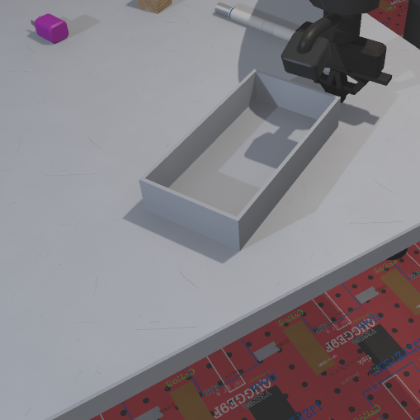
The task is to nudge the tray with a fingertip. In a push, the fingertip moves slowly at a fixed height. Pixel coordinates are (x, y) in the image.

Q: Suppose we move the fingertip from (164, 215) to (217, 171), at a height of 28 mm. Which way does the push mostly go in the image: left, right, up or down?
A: right

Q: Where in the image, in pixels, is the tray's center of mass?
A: (248, 155)

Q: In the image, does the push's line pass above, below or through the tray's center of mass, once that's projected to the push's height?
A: Through it

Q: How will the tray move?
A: It slides along with almost no turn.
